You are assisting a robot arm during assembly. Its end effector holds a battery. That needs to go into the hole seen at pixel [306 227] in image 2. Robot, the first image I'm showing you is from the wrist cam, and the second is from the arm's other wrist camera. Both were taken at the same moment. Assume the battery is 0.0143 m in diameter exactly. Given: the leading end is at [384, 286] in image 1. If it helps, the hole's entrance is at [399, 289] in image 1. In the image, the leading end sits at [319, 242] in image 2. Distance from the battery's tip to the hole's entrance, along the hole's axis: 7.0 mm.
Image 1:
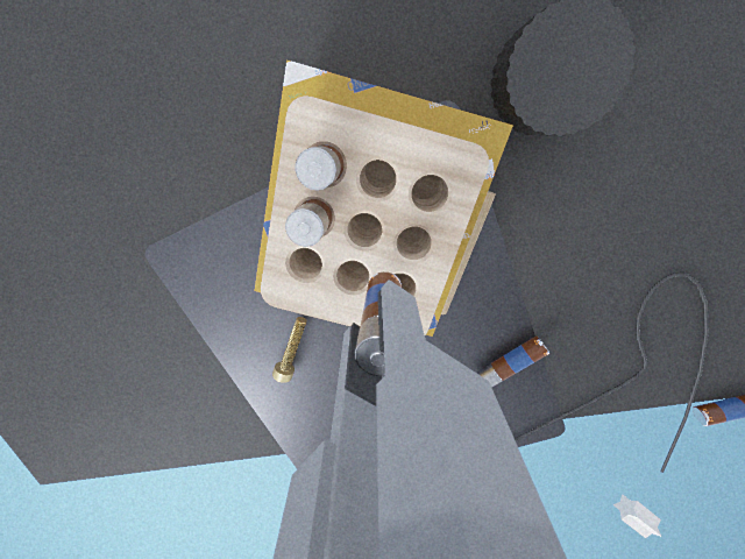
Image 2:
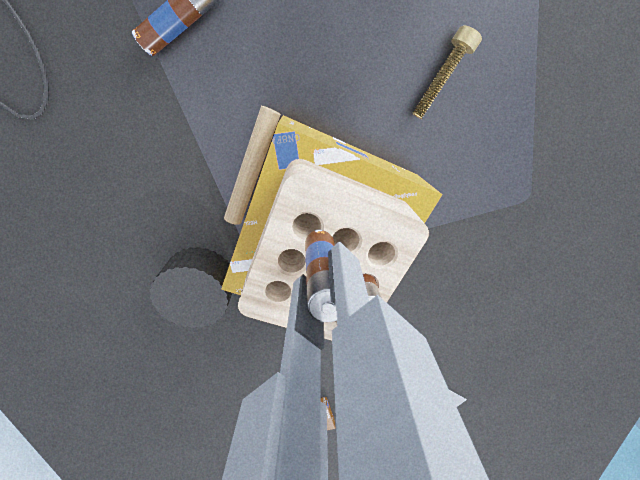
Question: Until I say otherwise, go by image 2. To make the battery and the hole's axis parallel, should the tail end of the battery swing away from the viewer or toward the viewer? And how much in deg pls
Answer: Away, 1°
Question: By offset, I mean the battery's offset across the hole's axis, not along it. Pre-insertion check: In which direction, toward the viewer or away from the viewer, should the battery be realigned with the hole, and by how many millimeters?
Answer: Toward the viewer, 5.4 mm
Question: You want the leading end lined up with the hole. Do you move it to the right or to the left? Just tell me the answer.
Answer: Left
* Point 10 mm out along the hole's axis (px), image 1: [400, 299]
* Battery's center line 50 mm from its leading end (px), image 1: [378, 357]
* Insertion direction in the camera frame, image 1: [0.05, -0.38, 0.92]
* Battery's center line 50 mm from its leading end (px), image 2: [328, 306]
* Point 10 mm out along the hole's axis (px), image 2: [307, 236]
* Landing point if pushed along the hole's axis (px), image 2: [318, 236]
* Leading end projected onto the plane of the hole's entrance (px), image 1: [384, 280]
